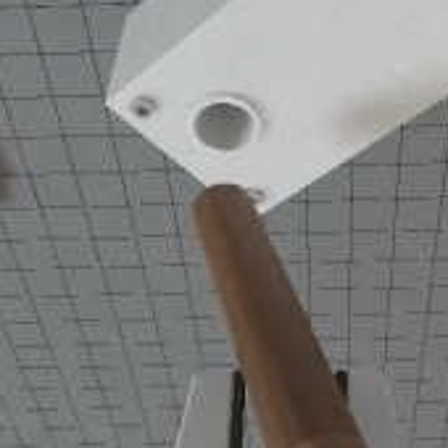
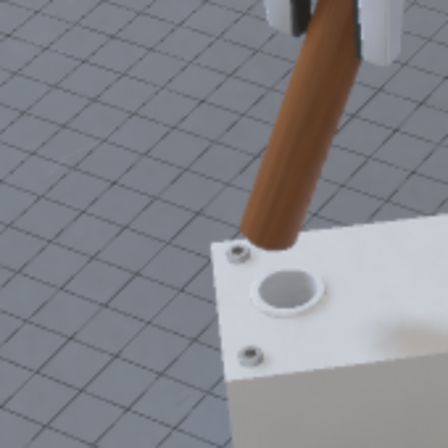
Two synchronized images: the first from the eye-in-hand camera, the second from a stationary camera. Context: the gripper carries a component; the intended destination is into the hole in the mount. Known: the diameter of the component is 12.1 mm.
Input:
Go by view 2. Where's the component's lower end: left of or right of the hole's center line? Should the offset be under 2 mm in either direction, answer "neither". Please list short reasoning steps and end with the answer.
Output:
Tip at (266, 237), hole at (288, 288)
Gap along the axis ≈ 18.1 mm
Pushed straight in, it lands at (273, 304)
Its miss has a component of 16.2 px left
Scale that way ≈ 4.83 px/mm
Offset = 16.2 / 4.83 = 3.4 mm
So: left
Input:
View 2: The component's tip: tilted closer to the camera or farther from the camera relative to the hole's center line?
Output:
closer
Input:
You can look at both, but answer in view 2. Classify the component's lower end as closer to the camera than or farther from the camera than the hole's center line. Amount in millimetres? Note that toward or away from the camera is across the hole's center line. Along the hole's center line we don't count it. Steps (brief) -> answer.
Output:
View 2: tip at (266, 237), hole at (288, 288)
View 1: tip at (221, 207), hole at (224, 127)
Let g be the gap along the axis, d the offset away from view 2's camera, and s the offset to the right in view 2
s ≈ -3.4 mm
In view 2 it looks 10.8 mm out along the axis: 0.76 g + 0.65 d = 10.8
In view 1 it looks 15.5 mm out along the axis: 0.62 g - 0.55 d - 0.57 s = 15.5
Solving: g = 18.0 mm, d = -4.4 mm
So: 4.4 mm closer
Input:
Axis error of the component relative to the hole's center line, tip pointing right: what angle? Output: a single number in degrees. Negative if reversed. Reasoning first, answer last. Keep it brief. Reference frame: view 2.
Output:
Tip at (266, 237)
50 mm back along its center line: (338, 35)
If it were straight, that would be at (247, 36)
The difference has a component of 90.9 px right
At about 5.2 px/mm, that's 90.9 / 5.2 = 17.5 mm
Its back end leans asin(17.5 / 50) = 20° that way, so its tip points left
So: -20
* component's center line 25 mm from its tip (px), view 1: (248, 275)
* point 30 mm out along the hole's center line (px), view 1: (215, 230)
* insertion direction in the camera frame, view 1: [0.00, -0.71, 0.71]
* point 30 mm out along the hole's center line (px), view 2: (277, 176)
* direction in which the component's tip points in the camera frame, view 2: [-0.32, 0.83, 0.46]
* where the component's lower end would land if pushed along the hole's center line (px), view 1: (226, 148)
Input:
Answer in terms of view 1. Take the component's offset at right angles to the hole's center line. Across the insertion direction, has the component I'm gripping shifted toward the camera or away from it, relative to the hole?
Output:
It has shifted away from the camera.
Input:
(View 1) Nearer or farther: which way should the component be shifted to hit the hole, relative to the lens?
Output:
Nearer
